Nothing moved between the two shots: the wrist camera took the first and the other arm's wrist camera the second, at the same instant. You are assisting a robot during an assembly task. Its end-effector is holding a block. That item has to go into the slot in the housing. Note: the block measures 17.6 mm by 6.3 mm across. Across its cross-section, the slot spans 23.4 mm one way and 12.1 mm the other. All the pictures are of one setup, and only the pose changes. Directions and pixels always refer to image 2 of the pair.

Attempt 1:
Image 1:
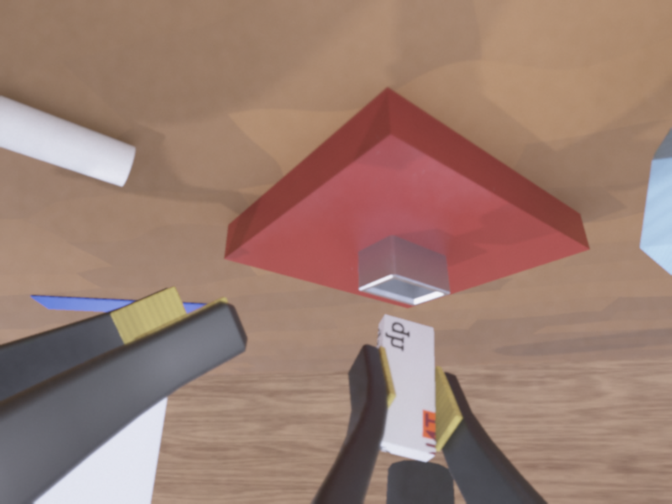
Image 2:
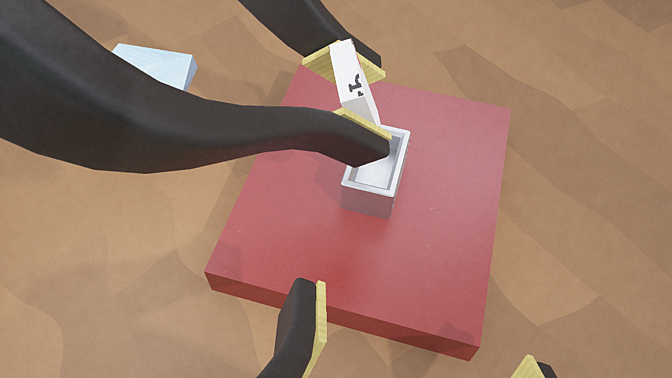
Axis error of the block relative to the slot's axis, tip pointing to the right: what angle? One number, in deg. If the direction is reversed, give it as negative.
12

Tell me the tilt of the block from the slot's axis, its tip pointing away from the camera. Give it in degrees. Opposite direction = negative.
17

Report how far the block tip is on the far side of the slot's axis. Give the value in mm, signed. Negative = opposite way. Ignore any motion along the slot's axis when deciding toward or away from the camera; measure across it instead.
-2.3
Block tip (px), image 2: [373, 136]

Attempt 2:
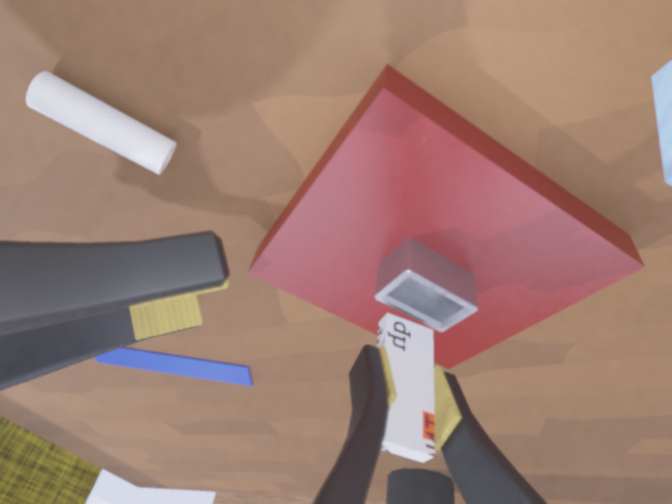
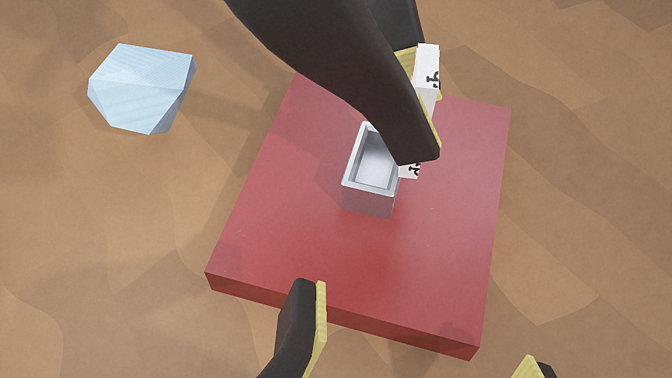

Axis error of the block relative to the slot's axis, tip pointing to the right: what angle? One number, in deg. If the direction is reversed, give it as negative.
0

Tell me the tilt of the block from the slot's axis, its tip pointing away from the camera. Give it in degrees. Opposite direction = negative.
0

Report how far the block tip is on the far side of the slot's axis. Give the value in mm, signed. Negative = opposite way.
-0.8
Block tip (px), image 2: [408, 157]

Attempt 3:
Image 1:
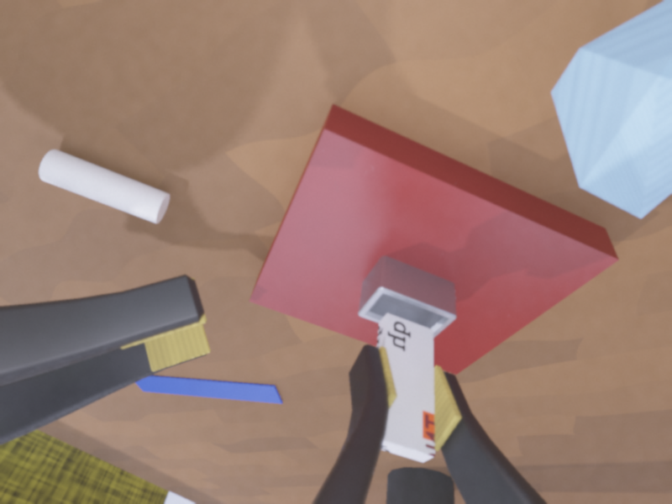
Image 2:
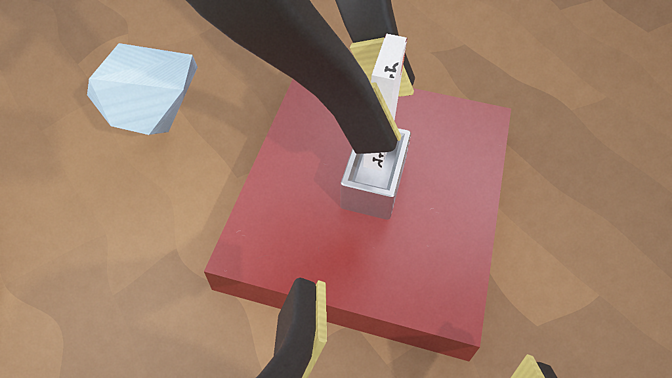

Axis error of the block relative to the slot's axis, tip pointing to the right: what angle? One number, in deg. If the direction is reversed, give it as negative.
0

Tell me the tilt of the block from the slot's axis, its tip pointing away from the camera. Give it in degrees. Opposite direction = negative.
0

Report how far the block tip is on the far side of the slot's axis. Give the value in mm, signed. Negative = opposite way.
0.0
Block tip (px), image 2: [378, 149]
